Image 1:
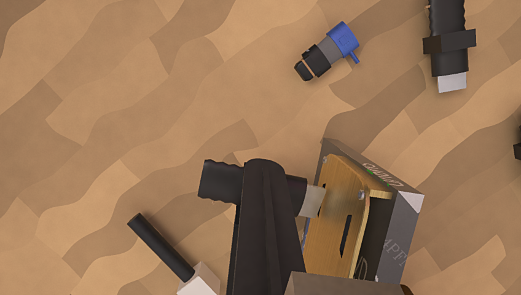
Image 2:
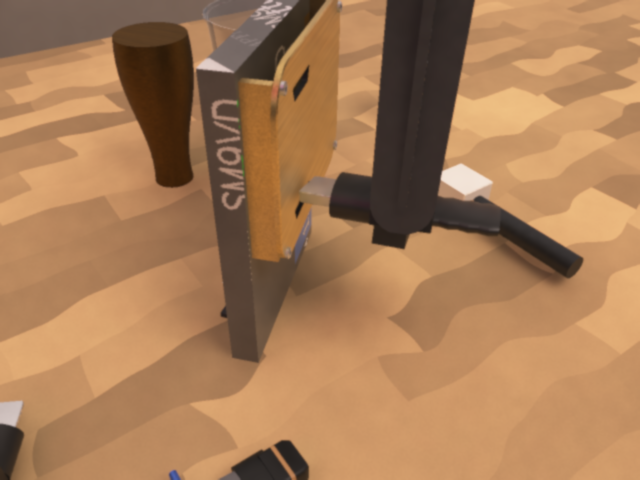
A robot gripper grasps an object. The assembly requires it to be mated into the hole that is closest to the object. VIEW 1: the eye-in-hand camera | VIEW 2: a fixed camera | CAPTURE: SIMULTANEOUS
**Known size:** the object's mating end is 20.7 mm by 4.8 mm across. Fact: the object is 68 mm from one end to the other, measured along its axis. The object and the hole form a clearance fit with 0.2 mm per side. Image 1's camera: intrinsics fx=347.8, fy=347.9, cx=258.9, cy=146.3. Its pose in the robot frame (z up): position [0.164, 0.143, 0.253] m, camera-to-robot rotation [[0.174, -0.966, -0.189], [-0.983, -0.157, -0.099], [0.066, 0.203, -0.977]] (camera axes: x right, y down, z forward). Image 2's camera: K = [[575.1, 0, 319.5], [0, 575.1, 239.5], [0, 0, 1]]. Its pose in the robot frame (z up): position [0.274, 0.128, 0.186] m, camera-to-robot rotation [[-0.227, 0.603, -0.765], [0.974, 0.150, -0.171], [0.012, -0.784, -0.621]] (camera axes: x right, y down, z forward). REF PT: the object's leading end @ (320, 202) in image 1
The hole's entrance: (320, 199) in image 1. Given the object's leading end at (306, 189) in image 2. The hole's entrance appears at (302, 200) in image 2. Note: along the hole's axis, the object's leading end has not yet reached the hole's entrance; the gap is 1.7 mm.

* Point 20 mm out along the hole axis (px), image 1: (287, 194)
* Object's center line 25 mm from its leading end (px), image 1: (277, 193)
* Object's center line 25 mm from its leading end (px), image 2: (373, 200)
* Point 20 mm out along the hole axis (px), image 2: (355, 208)
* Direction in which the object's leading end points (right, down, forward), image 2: [-0.96, -0.18, 0.22]
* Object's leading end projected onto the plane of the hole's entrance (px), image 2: (302, 188)
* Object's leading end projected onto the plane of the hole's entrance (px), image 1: (323, 202)
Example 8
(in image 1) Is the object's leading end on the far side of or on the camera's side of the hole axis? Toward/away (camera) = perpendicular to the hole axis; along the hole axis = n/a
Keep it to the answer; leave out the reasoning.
Camera's side
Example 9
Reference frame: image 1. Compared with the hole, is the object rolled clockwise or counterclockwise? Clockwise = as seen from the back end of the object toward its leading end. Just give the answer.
Clockwise
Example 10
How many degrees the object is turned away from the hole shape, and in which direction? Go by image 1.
16° clockwise
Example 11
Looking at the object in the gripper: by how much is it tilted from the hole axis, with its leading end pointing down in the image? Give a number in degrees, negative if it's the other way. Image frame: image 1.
3
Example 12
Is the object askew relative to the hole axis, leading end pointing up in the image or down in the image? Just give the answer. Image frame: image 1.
Down
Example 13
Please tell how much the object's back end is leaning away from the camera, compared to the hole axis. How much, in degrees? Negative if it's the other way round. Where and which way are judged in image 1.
-1
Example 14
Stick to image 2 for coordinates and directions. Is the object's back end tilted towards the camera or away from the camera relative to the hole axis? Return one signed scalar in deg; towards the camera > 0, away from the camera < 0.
3
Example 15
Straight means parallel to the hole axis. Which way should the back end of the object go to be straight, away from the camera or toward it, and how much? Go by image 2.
Away from the camera, 3 degrees.
